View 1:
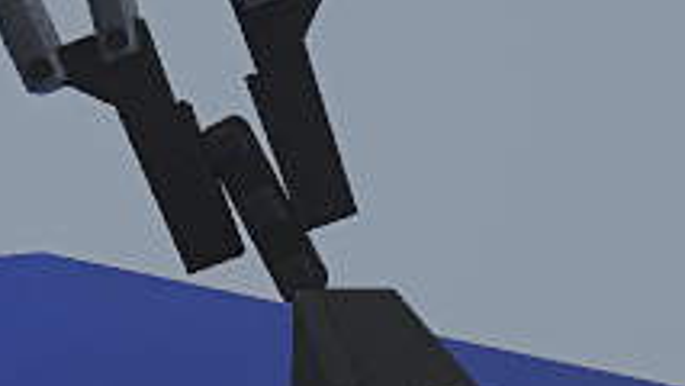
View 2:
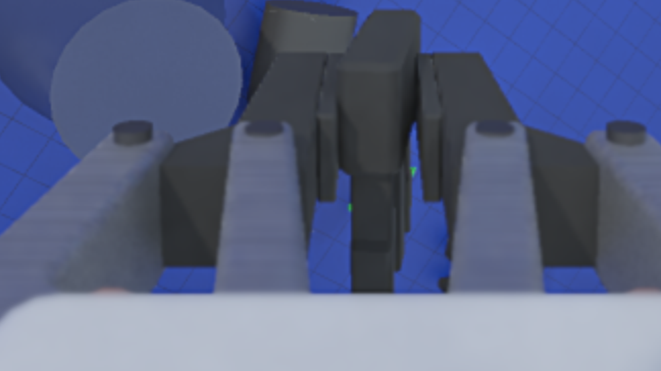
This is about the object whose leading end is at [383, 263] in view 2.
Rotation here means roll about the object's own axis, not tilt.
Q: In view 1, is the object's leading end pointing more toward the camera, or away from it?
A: Toward

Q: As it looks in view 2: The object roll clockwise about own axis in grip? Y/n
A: Yes

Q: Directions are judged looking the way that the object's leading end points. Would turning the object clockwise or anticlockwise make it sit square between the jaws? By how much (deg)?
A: Anticlockwise, 7 deg

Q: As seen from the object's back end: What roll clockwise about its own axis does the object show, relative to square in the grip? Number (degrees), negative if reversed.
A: 7
